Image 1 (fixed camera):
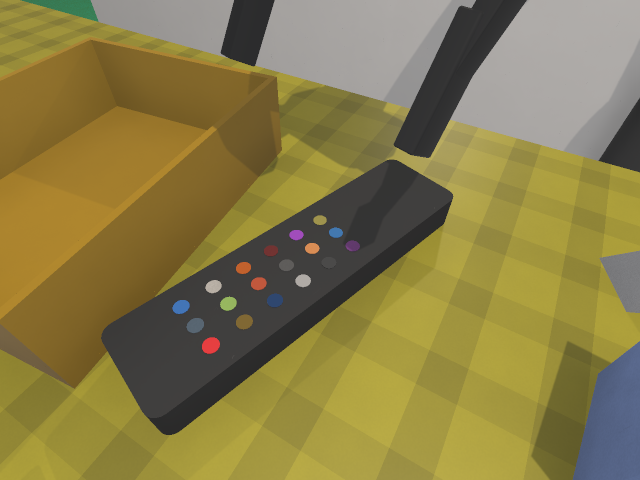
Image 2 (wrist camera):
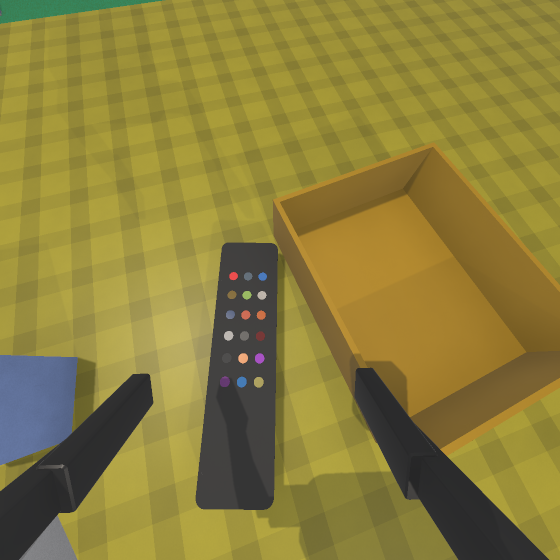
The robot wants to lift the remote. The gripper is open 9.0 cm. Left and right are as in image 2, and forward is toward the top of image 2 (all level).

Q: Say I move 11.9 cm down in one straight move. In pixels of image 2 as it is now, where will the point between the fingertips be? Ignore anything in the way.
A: (265, 374)

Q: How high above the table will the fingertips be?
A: -3.2 cm

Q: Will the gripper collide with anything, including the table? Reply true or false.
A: true

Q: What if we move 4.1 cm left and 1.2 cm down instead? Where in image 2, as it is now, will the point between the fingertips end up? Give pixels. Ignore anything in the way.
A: (172, 383)

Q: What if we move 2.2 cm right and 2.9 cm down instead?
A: (298, 381)
